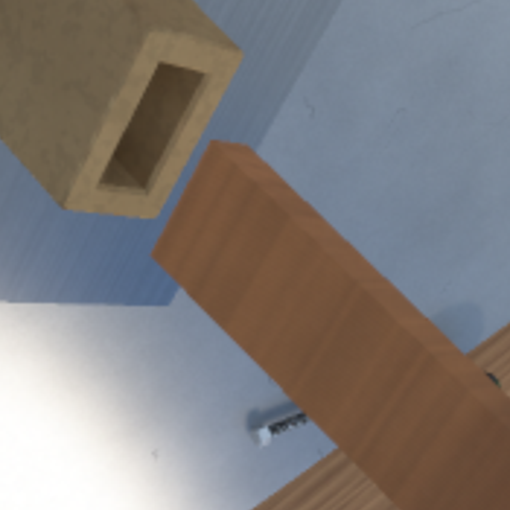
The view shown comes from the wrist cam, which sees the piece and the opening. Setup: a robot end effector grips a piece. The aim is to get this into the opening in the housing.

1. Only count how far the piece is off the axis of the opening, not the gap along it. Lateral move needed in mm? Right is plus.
1.7 mm

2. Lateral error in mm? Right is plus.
-1.7 mm

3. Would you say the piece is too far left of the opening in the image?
Yes

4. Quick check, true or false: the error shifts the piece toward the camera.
True

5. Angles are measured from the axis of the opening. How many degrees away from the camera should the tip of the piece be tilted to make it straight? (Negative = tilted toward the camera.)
3°

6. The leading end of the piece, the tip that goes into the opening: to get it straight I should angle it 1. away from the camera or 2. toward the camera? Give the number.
1

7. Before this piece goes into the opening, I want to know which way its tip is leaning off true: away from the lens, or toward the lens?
Toward the lens

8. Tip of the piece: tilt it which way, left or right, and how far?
2° to the right
